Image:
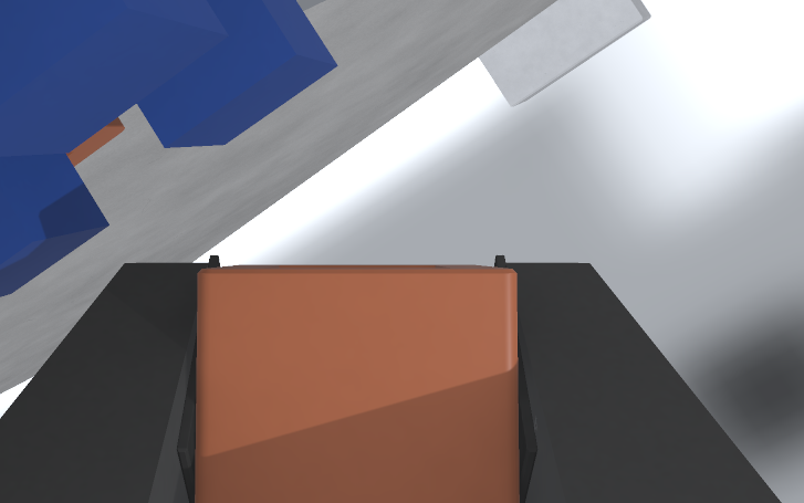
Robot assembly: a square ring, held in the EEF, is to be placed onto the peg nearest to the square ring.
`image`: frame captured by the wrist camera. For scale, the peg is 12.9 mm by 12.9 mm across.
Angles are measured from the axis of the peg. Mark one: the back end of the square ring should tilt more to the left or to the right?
right
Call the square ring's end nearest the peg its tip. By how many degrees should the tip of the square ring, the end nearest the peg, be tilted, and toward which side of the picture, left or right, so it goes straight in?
32.4° to the left
